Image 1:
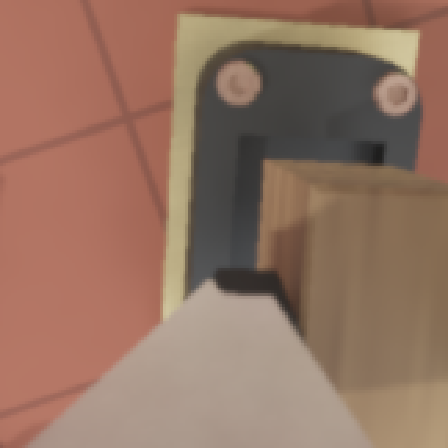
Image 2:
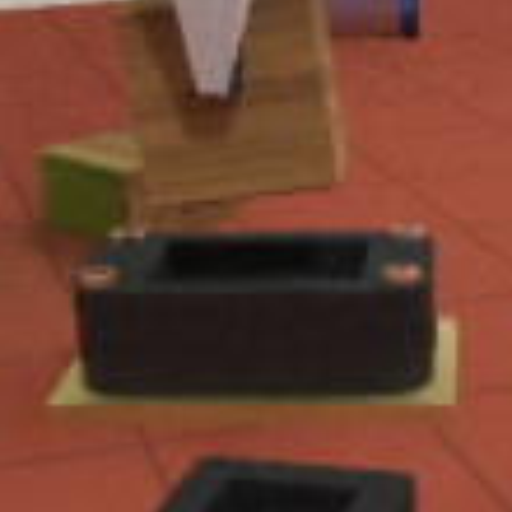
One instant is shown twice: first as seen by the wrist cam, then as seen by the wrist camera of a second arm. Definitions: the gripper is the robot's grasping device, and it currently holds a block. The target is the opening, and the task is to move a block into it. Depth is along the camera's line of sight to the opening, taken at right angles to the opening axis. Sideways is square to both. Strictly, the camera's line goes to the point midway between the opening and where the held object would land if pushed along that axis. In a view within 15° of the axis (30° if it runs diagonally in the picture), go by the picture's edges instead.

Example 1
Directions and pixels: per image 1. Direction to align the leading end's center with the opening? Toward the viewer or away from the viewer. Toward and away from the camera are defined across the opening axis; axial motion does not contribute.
away
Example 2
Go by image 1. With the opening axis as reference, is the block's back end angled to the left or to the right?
right
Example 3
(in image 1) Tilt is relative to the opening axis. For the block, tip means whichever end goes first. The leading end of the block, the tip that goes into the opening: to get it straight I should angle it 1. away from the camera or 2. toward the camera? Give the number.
2
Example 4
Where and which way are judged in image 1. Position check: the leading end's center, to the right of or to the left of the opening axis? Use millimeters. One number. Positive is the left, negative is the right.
-1
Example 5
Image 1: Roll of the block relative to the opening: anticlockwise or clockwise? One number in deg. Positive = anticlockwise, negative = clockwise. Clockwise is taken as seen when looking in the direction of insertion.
0
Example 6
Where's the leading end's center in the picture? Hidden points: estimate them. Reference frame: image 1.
x=319, y=273
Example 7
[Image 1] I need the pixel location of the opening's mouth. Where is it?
x=301, y=252
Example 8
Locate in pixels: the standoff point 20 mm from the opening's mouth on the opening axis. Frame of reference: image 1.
x=324, y=291
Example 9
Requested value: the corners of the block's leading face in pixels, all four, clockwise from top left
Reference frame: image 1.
x=268, y=164, x=385, y=171, x=366, y=375, x=254, y=372
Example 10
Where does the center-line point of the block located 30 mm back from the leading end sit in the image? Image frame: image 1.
x=369, y=323
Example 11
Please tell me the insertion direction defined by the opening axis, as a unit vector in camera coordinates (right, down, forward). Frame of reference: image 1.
[-0.11, -0.32, 0.94]
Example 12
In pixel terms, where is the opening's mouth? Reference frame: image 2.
x=261, y=259
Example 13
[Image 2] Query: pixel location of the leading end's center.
x=251, y=184
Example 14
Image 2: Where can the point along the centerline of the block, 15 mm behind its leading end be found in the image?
x=237, y=105
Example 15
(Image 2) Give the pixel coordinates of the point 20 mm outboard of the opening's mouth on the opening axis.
x=255, y=155
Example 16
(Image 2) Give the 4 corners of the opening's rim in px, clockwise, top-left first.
x=168, y=240, x=371, y=238, x=362, y=279, x=144, y=281
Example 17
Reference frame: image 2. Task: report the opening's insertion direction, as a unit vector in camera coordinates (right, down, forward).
[0.04, 0.95, 0.32]
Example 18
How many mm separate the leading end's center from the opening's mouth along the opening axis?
14 mm
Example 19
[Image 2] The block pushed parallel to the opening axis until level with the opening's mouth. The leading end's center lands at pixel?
x=255, y=259
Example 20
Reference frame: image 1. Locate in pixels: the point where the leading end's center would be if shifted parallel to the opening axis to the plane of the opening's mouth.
x=303, y=246
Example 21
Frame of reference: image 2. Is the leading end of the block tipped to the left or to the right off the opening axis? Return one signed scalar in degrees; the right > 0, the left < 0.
7
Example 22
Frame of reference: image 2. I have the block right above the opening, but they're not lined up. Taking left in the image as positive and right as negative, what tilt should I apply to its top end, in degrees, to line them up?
-7°
